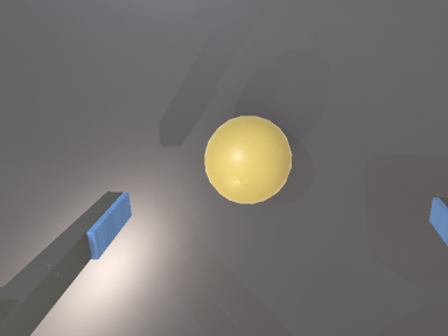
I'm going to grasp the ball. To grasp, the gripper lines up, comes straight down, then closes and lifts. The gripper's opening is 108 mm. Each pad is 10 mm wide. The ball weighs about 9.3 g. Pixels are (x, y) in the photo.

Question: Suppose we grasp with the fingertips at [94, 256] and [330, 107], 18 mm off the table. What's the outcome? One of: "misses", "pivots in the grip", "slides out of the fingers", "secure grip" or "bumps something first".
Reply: secure grip
